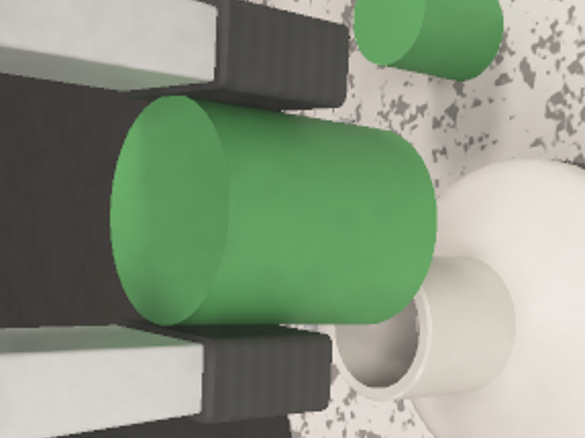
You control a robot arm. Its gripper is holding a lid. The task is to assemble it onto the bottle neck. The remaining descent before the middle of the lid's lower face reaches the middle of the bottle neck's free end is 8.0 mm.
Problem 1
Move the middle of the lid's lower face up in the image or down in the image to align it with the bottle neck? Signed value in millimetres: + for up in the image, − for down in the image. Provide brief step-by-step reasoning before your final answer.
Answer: Leading end at (368, 227), bottle neck at (375, 328)
Gap along the axis ≈ 8.0 mm
Pushed straight on, it lands at (410, 229)
Its miss has a component of 98.5 px up in the image
Scale that way ≈ 7.06 px/mm
Offset = 98.5 / 7.06 = 14.0 mm
Answer: -14.0
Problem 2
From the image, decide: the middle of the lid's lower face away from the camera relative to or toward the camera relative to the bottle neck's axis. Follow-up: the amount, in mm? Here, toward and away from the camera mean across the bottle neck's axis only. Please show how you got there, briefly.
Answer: Leading end at (368, 227), bottle neck at (375, 328)
Gap along the axis ≈ 8.0 mm
Pushed straight on, it lands at (410, 229)
Its miss has a component of 34.2 px toward the camera
Scale that way ≈ 5.02 px/mm
Offset = 34.2 / 5.02 = 6.8 mm
Answer: Toward, 6.8 mm
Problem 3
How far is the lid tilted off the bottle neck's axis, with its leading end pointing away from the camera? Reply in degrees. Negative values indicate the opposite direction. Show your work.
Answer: Leading end at (368, 227)
30 mm back along its center line: (173, 211)
If it were straight, that would be at (178, 217)
The difference has a component of 5.1 px away from the camera
At about 4.91 px/mm, that's 5.1 / 4.91 = 1.0 mm
Its back end leans asin(1.0 / 30) = 2° that way, so its leading end points toward the camera
Answer: -2
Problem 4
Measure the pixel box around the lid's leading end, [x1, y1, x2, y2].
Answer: [308, 129, 438, 324]
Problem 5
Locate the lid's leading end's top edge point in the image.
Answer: (371, 129)
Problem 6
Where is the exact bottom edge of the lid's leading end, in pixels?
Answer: (366, 324)
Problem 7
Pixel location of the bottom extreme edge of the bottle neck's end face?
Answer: (375, 398)
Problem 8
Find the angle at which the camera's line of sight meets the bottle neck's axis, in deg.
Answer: 46 degrees
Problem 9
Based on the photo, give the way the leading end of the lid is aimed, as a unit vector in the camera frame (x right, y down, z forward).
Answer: [0.75, -0.02, 0.66]
